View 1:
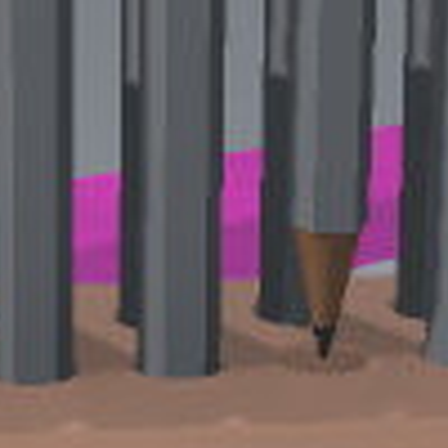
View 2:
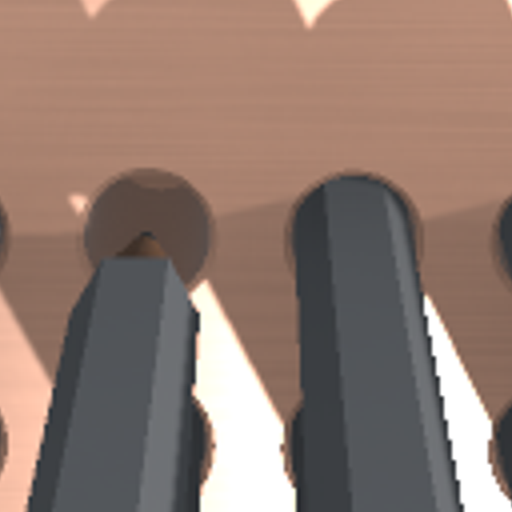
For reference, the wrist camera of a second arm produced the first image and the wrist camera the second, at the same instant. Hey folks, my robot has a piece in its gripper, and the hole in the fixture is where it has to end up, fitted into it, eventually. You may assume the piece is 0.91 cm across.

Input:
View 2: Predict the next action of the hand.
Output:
It's lined up and straight, so guide it straight in.
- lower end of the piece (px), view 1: [323, 356]
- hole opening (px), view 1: [323, 357]
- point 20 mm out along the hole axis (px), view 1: [327, 180]
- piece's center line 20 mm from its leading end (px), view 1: [328, 179]
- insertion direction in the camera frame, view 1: [-0.01, 0.95, 0.31]
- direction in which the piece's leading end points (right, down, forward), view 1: [-0.01, 0.95, 0.31]
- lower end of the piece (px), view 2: [146, 236]
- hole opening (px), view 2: [146, 238]
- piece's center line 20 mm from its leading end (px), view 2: [131, 340]
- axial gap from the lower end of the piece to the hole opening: 0.2 mm
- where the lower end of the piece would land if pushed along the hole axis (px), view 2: [146, 236]
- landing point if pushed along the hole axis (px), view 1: [323, 357]
